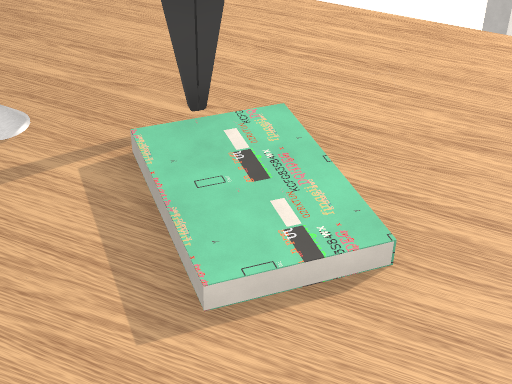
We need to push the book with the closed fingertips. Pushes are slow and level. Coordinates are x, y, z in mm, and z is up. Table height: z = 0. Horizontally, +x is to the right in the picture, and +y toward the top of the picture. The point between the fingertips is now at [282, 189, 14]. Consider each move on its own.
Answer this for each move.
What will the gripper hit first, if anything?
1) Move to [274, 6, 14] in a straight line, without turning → The book
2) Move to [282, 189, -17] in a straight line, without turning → The table
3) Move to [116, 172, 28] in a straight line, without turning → Nothing
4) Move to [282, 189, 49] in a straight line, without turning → Nothing
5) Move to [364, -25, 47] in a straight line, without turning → The book
